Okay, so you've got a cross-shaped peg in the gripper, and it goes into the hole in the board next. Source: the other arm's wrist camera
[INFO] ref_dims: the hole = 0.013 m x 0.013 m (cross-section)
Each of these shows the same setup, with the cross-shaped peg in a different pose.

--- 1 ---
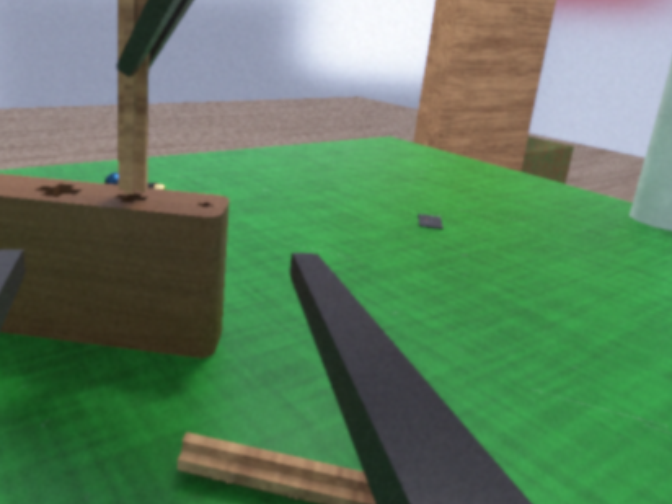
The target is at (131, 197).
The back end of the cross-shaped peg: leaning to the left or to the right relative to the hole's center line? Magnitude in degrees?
0.0°
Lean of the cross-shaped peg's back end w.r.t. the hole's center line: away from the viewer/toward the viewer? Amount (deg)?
0.0°
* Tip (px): (132, 189)
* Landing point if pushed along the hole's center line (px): (132, 197)
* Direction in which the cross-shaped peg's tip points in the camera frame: [-0.06, 0.95, 0.30]

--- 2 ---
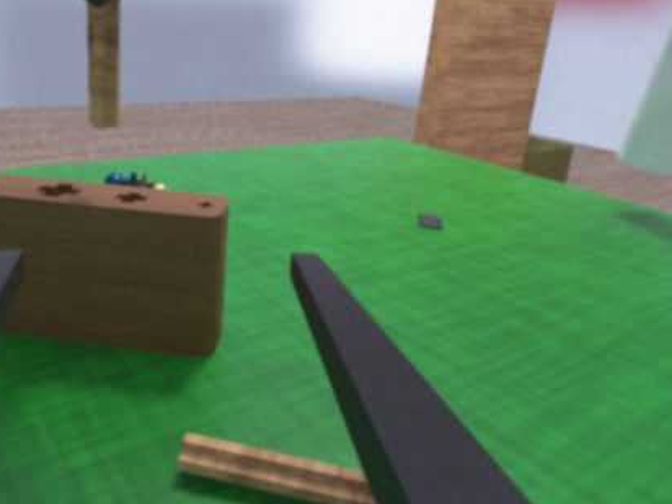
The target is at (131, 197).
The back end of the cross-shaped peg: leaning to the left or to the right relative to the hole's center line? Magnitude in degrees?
0.4° right
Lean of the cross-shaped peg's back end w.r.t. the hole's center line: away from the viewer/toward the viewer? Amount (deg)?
8.7° toward
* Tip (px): (104, 124)
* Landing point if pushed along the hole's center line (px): (105, 194)
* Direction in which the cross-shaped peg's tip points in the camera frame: [-0.09, 0.90, 0.43]

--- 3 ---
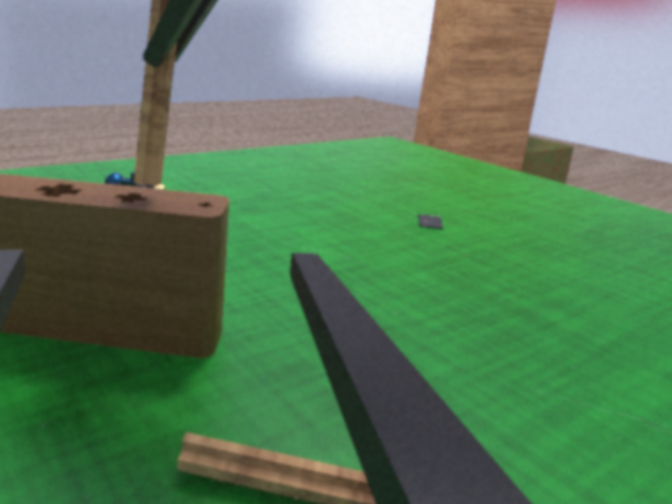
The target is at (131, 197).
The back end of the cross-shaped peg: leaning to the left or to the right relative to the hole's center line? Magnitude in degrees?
5.1° right
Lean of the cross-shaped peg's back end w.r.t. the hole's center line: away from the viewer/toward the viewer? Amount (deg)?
2.8° away
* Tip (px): (147, 182)
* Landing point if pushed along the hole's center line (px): (147, 199)
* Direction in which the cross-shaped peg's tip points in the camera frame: [-0.14, 0.96, 0.23]

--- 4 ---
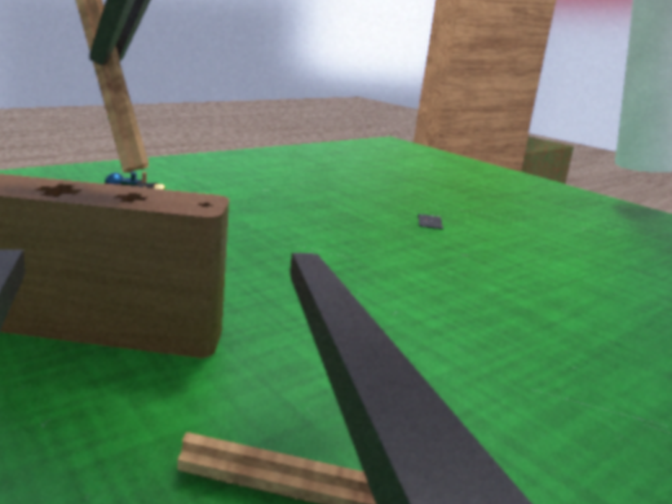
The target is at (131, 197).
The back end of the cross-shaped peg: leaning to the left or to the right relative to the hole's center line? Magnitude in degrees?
15.3° left
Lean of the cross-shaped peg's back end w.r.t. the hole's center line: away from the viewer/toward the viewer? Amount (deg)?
28.4° away
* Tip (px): (136, 168)
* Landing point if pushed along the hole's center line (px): (135, 196)
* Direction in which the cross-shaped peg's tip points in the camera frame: [0.29, 0.95, -0.13]

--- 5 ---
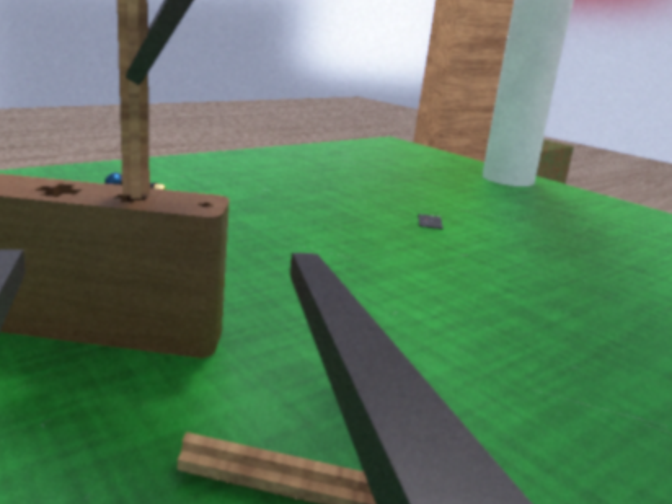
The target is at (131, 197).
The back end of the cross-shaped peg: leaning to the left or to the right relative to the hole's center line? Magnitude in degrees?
1.3° left
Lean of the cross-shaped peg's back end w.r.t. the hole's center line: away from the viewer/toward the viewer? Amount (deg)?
5.0° toward
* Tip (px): (136, 192)
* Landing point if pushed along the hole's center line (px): (136, 194)
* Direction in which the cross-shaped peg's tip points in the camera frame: [-0.05, 0.92, 0.38]

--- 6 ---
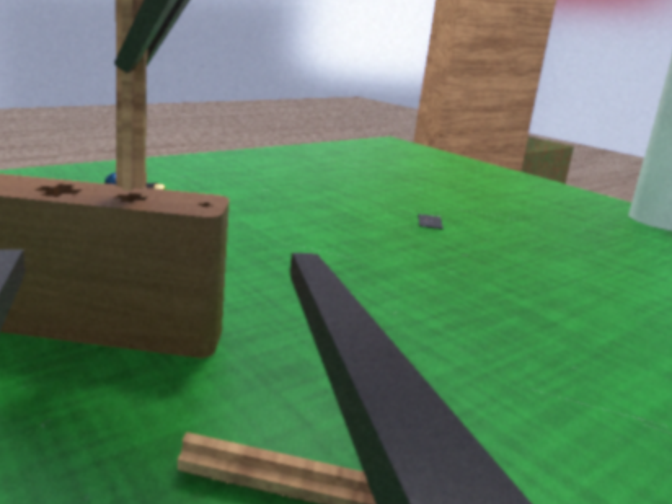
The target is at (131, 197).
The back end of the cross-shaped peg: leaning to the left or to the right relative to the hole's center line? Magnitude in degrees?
0.0°
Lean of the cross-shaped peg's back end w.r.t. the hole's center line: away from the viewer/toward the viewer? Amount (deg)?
0.0°
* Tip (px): (131, 186)
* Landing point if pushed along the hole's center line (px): (131, 197)
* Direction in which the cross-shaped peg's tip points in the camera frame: [-0.06, 0.95, 0.30]

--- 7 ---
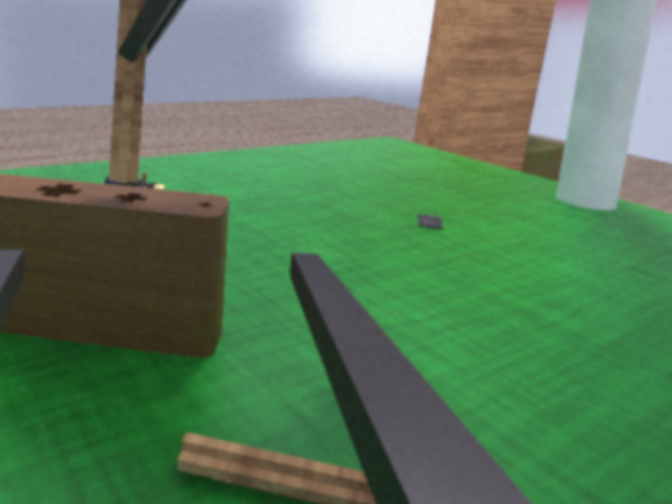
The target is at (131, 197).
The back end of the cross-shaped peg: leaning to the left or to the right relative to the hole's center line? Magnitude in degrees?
3.5° right
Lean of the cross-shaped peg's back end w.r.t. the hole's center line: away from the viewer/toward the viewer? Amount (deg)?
10.9° away
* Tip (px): (123, 181)
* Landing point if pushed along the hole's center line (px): (123, 199)
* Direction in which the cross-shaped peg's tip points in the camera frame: [-0.08, 0.99, 0.10]

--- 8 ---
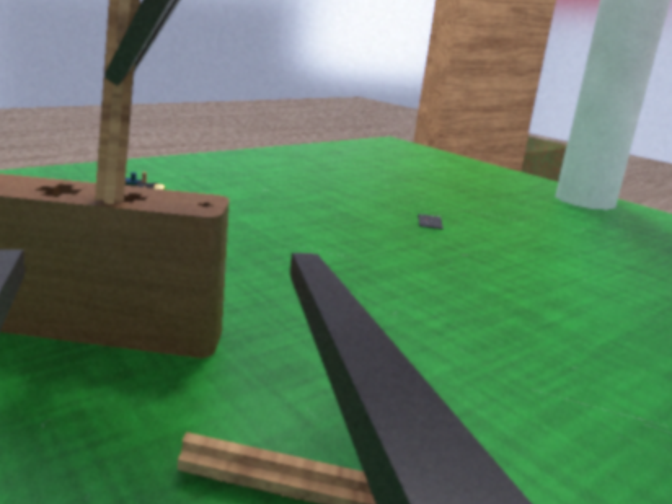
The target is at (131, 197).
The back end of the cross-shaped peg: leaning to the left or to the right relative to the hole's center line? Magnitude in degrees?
4.5° right
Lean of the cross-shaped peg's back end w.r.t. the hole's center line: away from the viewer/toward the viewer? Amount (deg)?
0.2° away
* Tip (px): (109, 199)
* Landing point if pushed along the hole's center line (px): (109, 200)
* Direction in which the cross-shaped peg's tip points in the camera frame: [-0.13, 0.95, 0.28]
